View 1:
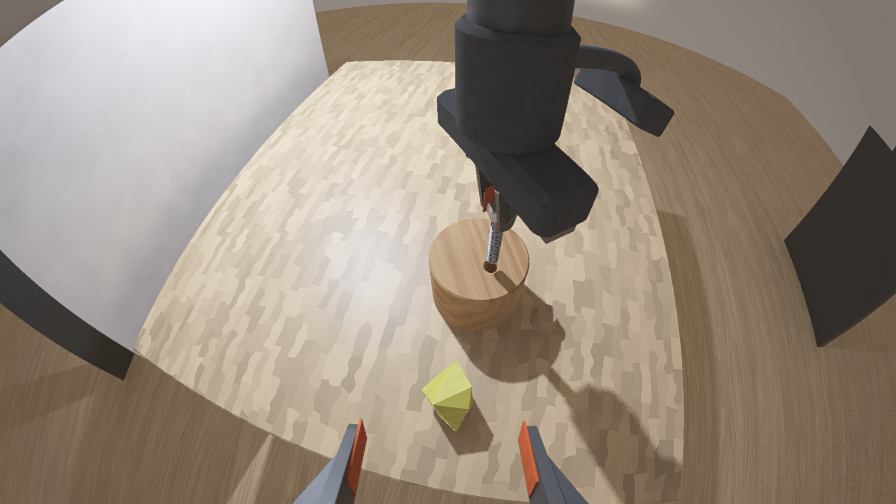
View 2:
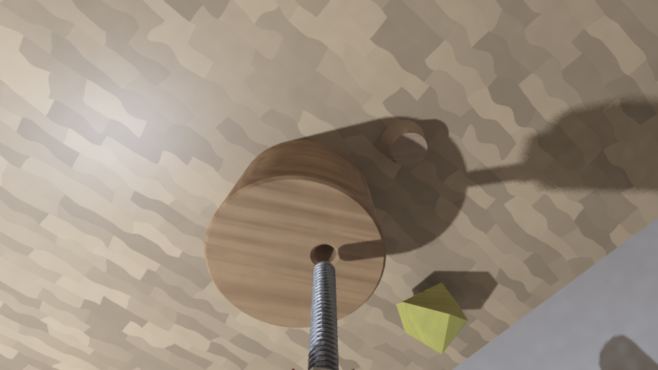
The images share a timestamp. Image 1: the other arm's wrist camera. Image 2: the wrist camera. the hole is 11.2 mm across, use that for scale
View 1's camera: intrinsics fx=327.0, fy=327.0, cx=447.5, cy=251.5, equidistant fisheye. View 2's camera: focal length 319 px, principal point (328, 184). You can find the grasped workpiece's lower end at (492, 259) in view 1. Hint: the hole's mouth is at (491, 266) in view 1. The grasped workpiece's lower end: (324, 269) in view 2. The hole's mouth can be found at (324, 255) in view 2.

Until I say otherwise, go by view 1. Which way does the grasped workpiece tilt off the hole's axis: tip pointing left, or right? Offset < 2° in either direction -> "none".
none
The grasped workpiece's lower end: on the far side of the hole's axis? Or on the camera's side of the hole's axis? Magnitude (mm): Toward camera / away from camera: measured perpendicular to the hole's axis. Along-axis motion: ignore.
0.0 mm
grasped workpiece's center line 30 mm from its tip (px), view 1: (495, 236)
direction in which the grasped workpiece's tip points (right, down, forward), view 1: [0.02, 0.58, 0.81]
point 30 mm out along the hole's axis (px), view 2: (324, 299)
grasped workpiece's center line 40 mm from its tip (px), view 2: (323, 343)
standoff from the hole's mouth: 10.8 mm
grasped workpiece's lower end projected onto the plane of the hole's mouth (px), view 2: (324, 255)
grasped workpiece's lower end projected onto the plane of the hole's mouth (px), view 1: (491, 266)
